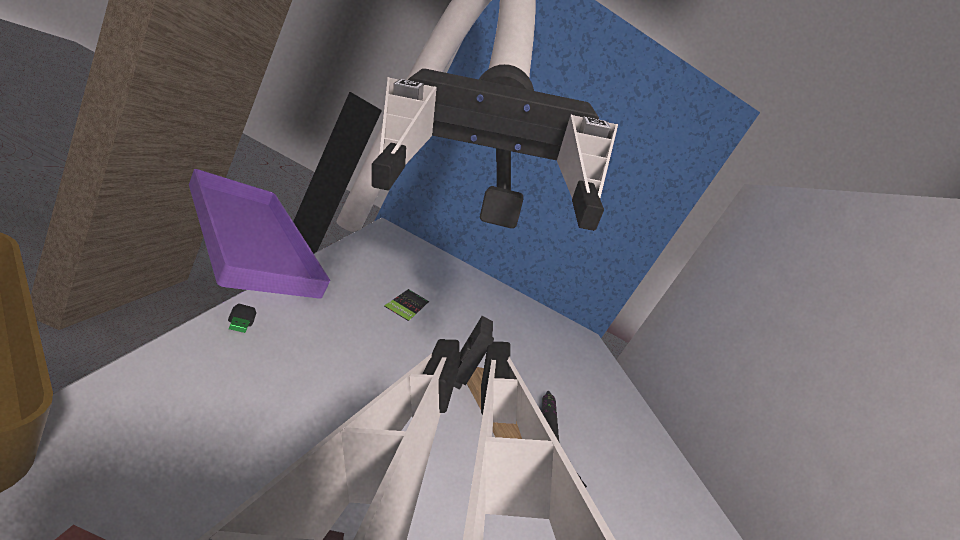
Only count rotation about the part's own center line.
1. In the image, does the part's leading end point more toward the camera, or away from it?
Away
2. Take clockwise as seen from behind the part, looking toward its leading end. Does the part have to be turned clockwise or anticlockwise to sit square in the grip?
Anticlockwise
